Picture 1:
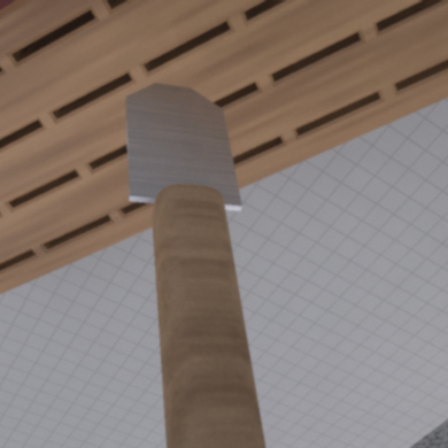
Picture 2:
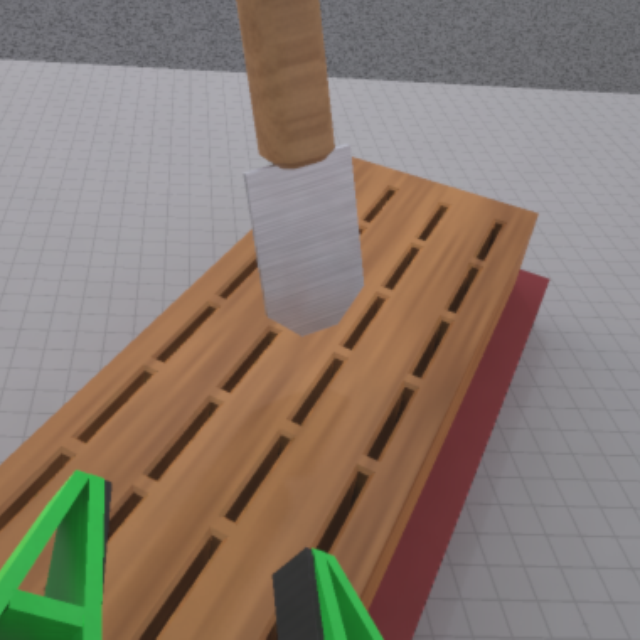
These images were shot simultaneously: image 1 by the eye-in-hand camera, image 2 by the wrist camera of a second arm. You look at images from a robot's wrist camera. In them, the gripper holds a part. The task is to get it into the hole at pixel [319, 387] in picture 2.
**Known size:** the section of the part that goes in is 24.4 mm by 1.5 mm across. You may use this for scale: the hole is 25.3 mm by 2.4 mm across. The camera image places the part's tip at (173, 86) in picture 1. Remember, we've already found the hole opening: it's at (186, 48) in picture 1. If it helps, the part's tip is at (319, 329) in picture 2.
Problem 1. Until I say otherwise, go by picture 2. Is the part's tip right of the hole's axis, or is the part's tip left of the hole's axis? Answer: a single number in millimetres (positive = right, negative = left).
-2

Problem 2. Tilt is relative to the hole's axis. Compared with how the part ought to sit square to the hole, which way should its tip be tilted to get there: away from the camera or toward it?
Away from the camera

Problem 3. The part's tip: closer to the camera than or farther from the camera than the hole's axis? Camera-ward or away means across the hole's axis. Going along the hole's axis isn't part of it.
farther

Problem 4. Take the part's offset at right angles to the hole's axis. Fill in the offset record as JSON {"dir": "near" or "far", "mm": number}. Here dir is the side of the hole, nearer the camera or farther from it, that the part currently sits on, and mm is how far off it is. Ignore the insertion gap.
{"dir": "far", "mm": 7}

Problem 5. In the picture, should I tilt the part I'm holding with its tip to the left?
Yes

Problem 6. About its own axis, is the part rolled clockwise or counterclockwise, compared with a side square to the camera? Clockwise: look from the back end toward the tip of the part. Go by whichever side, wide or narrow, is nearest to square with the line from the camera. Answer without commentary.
counterclockwise

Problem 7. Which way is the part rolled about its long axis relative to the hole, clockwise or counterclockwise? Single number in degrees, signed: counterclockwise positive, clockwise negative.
-39
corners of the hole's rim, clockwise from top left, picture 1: (142, 65), (226, 21), (230, 30), (147, 73)
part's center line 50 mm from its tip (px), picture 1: (189, 230)
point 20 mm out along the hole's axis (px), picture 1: (183, 73)
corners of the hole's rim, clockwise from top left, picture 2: (335, 355), (344, 358), (301, 422), (291, 418)
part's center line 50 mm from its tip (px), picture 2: (293, 123)
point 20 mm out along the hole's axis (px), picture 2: (331, 320)
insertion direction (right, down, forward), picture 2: [-0.06, 0.84, 0.54]
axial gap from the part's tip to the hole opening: 11 mm
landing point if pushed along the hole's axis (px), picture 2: (312, 366)
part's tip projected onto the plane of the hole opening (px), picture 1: (175, 71)

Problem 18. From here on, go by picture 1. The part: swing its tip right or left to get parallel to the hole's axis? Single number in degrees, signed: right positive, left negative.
8

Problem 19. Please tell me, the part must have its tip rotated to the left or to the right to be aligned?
To the right.

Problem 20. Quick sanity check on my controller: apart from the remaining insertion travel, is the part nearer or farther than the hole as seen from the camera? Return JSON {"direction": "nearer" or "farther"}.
{"direction": "farther"}

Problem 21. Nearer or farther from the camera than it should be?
farther
